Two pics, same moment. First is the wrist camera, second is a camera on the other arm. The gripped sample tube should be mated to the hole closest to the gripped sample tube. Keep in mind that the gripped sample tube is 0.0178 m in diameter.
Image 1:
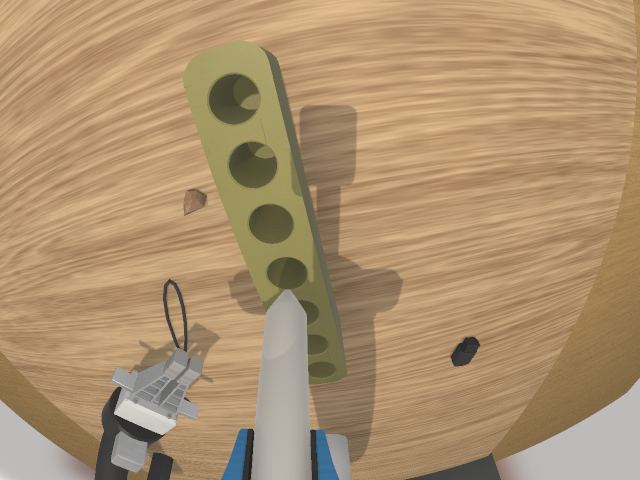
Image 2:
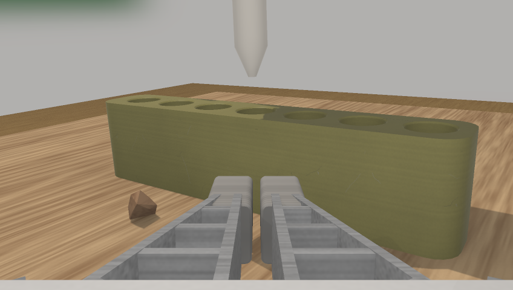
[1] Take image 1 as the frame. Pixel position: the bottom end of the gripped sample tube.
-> [287, 292]
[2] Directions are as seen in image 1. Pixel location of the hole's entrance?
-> [287, 274]
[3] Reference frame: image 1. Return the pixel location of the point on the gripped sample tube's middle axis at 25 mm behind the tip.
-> [285, 332]
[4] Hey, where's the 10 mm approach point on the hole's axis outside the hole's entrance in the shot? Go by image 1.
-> [286, 286]
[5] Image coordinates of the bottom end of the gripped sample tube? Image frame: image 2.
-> [252, 76]
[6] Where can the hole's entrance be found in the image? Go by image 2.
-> [256, 110]
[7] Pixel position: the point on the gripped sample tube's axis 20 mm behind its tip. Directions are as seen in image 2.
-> [250, 38]
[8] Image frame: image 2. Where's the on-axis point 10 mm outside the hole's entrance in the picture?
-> [255, 92]
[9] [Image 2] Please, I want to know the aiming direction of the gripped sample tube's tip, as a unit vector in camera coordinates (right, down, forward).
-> [0.04, 0.96, 0.26]
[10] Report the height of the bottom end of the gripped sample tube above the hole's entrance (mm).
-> 18
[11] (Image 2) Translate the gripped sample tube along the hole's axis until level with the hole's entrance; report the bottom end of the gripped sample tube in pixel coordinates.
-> [253, 109]
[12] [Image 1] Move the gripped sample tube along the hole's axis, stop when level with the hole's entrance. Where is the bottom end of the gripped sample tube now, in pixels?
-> [288, 270]
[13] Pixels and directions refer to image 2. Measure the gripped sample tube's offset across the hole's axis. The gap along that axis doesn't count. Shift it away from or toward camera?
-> Toward
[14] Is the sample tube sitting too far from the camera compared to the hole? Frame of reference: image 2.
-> Yes
